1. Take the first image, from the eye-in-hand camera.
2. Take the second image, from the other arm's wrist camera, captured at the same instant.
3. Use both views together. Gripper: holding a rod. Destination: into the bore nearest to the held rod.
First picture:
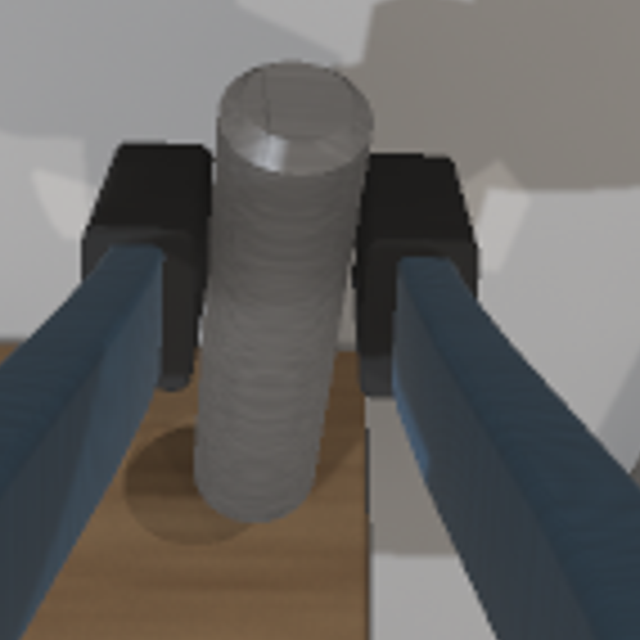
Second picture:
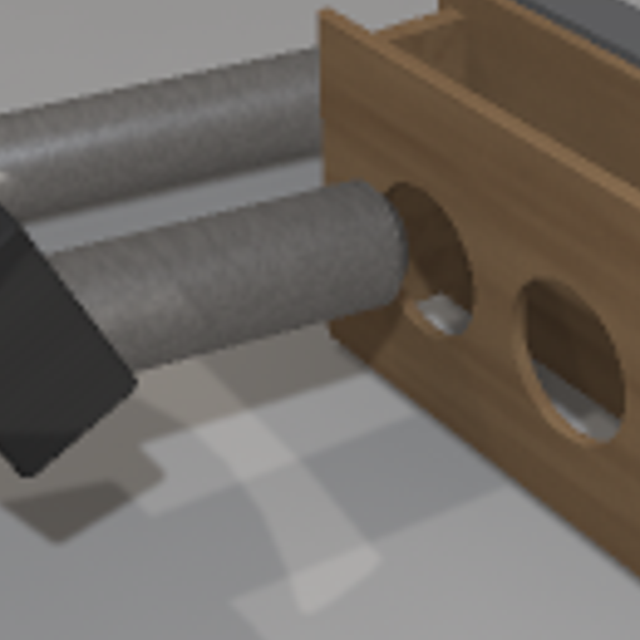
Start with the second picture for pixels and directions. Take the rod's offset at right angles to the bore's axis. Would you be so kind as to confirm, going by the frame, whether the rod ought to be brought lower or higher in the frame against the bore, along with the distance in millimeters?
Lower, 3.8 mm
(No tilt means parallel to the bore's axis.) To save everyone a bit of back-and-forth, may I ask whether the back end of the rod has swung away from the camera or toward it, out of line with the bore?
Away
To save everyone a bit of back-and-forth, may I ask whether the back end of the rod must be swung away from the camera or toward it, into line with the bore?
Toward
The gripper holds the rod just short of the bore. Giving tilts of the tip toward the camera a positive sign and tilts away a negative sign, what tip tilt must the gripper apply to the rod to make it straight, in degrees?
-2°
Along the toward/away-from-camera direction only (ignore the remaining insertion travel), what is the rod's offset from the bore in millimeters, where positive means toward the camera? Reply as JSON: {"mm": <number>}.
{"mm": -4.9}
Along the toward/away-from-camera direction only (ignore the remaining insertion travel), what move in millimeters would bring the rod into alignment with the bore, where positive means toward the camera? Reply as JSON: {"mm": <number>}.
{"mm": 4.9}
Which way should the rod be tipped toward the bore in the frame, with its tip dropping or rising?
rising
